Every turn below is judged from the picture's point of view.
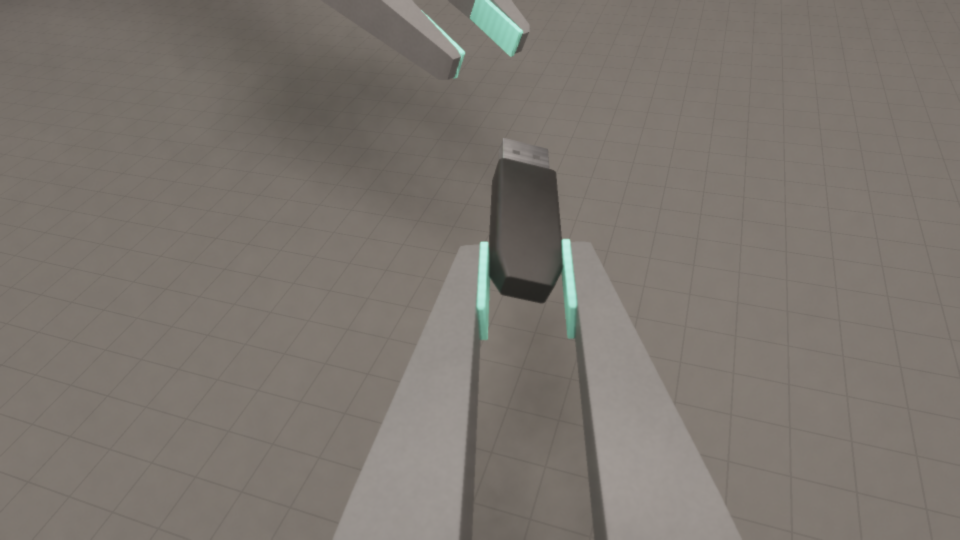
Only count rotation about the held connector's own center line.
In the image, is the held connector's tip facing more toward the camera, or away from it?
Away

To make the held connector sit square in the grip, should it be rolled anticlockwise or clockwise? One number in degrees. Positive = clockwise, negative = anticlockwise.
-18
